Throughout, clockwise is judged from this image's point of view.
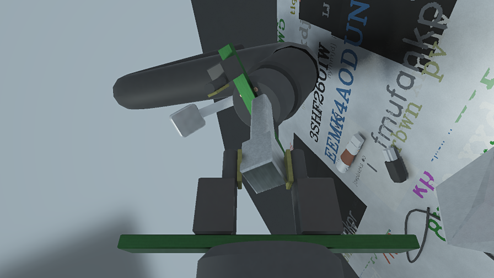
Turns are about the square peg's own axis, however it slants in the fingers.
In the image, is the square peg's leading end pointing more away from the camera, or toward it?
away
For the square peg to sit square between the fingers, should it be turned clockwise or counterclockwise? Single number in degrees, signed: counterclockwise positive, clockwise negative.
-29.3
